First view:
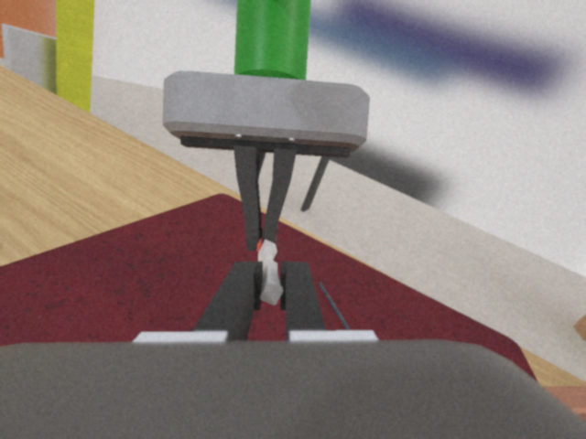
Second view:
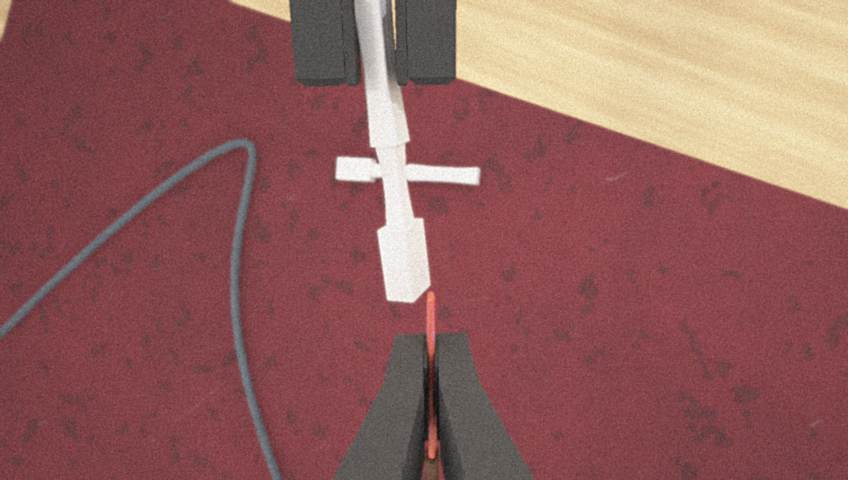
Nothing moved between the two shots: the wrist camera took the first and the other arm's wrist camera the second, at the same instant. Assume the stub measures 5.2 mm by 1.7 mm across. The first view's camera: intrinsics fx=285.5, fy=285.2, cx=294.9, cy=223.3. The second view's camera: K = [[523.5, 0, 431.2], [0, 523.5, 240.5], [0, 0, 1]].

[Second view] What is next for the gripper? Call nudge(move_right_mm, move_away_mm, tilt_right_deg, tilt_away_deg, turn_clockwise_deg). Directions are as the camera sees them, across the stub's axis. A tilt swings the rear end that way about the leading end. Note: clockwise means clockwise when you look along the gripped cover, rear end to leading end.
nudge(5.3, -0.4, 5, -1, -20)

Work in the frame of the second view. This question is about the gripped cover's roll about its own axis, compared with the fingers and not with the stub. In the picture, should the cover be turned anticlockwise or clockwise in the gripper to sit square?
anticlockwise

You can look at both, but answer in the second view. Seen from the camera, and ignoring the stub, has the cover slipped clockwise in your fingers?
Yes

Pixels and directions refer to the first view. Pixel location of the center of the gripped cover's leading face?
[266, 249]

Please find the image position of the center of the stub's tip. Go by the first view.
[258, 247]

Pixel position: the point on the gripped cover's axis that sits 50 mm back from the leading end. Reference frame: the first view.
[269, 275]

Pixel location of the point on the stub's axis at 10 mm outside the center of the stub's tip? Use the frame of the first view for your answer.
[256, 251]

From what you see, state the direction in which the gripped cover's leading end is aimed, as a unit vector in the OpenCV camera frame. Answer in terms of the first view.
[-0.13, -0.16, 0.98]

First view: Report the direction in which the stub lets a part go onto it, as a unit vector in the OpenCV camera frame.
[-0.03, -0.15, 0.99]

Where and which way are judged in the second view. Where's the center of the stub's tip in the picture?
[430, 295]

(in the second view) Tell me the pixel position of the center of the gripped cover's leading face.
[409, 292]

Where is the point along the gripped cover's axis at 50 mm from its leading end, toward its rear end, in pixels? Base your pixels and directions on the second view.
[383, 86]

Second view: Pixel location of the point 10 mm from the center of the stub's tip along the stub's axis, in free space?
[430, 258]

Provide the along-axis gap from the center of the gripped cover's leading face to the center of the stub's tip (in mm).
1 mm

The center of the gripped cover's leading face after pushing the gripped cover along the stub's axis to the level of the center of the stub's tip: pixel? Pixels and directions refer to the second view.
[409, 295]

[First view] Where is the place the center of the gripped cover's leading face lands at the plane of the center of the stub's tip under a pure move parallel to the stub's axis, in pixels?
[266, 248]

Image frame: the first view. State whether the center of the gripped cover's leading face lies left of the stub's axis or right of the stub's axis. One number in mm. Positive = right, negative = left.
5

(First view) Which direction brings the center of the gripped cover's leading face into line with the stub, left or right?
Left
